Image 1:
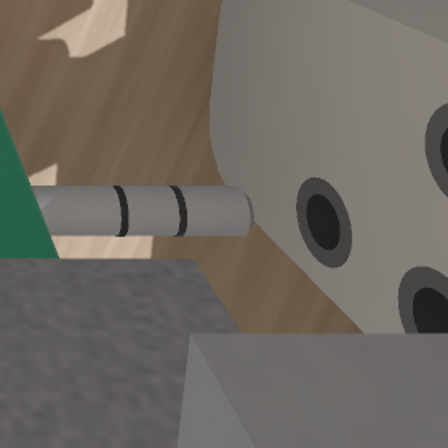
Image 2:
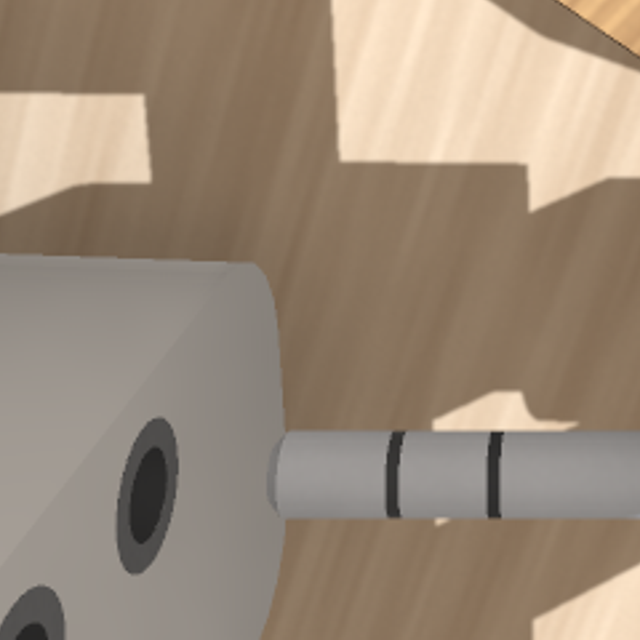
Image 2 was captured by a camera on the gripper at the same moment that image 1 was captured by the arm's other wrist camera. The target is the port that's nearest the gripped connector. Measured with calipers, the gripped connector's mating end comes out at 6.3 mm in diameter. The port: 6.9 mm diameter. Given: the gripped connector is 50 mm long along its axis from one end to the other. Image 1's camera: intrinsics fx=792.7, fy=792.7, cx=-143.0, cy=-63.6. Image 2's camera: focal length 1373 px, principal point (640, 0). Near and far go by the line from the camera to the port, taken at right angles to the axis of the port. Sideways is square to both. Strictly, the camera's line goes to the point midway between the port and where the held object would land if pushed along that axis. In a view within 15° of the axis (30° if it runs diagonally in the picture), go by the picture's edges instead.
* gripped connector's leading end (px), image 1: (245, 210)
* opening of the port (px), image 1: (322, 221)
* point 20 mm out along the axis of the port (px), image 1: (172, 226)
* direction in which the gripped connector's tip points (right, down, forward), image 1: [1.00, 0.00, 0.00]
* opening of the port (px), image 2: (148, 494)
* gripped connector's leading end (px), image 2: (274, 474)
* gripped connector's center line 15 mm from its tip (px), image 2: (471, 474)
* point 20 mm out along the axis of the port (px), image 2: (413, 506)
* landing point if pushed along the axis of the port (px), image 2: (164, 469)
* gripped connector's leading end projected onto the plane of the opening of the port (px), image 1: (307, 209)
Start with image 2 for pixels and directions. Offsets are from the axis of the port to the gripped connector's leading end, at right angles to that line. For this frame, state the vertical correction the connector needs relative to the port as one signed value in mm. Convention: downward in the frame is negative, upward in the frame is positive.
-1.8 mm
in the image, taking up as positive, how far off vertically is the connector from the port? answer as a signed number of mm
+1.8 mm
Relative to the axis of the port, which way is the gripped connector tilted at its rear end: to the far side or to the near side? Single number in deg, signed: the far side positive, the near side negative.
3
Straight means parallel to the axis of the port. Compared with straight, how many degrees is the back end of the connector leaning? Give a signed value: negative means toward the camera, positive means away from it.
+3°
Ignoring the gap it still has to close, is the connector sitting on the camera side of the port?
No
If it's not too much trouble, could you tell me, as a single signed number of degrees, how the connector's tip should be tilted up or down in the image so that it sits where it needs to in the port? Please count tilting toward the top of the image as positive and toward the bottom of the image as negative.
+2°
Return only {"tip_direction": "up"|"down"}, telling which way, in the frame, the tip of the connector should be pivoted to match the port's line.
{"tip_direction": "up"}
